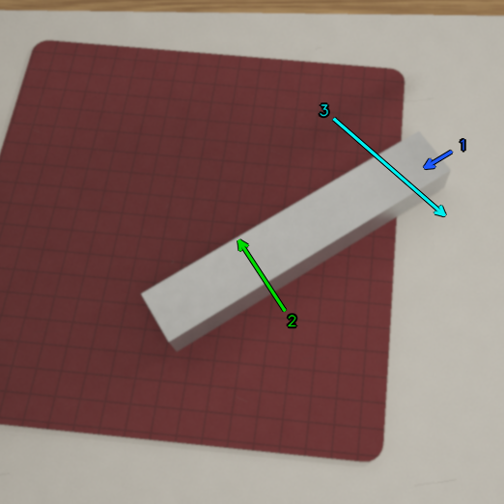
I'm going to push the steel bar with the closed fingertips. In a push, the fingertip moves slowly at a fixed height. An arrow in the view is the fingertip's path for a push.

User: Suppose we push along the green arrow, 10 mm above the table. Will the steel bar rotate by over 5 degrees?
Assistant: Yes
